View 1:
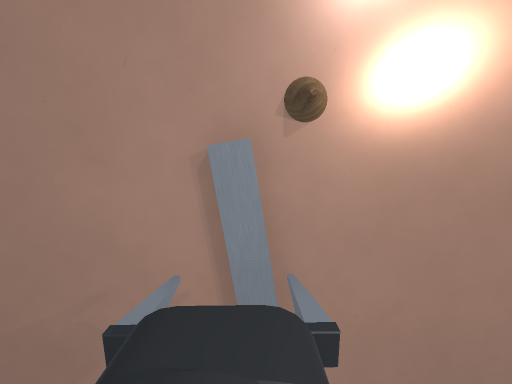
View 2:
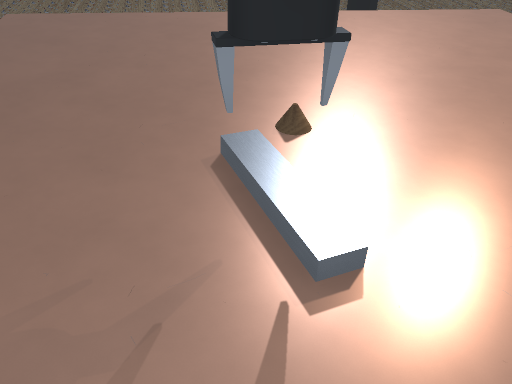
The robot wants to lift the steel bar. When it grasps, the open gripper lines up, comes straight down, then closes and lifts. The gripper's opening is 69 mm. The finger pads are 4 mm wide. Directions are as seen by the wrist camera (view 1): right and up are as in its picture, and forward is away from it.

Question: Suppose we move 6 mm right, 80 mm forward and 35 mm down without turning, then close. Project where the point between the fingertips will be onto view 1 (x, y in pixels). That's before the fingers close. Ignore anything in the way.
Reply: (248, 281)

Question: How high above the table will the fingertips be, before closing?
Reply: 9 mm

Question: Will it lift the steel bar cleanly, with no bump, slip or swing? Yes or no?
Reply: No
